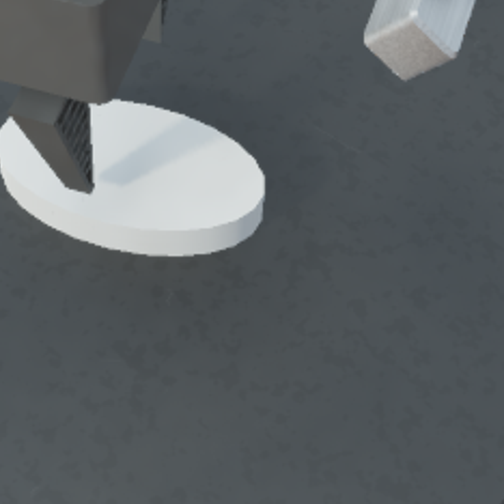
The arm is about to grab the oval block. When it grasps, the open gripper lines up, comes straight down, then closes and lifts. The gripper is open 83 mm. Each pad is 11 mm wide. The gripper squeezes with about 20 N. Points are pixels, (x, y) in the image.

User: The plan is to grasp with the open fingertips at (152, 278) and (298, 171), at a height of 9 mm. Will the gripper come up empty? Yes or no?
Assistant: Yes
